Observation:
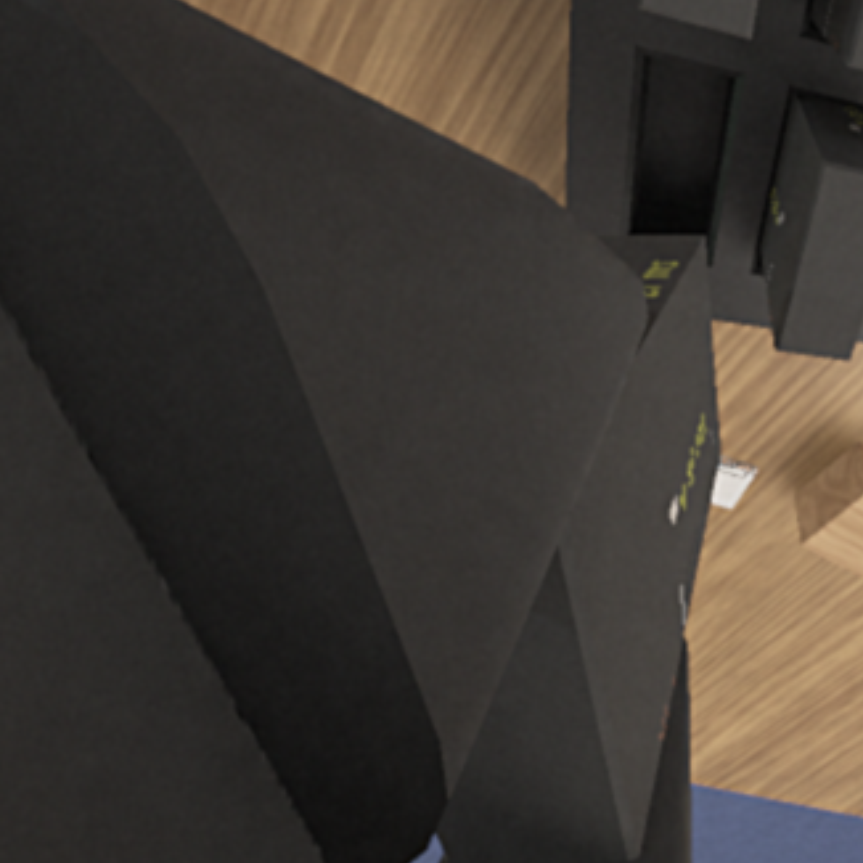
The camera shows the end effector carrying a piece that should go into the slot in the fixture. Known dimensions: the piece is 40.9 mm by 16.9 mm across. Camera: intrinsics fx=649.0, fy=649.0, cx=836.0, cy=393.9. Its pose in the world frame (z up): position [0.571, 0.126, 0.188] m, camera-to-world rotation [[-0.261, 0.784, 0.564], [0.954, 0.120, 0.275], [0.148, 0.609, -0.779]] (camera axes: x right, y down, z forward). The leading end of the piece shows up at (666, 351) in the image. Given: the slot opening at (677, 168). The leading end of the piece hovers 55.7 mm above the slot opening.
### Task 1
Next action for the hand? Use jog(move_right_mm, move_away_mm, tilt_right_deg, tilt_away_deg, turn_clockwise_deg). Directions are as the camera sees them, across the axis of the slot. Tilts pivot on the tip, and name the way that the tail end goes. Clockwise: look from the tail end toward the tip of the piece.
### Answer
jog(-1.7, -13.4, 8, 10, 13)
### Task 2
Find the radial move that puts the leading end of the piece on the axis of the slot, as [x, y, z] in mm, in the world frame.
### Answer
[-13.3, -1.9, 0.0]
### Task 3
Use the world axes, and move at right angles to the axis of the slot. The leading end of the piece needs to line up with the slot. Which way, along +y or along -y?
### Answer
-y
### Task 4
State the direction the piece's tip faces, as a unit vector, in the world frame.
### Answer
[0.17, 0.14, -0.97]
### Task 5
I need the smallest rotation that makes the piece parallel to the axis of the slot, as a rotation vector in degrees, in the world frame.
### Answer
[-8, 10, 0]
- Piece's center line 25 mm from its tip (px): (634, 418)
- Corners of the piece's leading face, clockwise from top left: (605, 239), (701, 239), (718, 446), (635, 448)
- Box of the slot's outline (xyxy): [626, 55, 736, 260]
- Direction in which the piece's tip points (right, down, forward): [-0.05, -0.44, 0.90]
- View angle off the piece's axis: 25°
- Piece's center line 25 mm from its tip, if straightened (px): (656, 446)
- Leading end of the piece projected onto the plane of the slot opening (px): (679, 223)
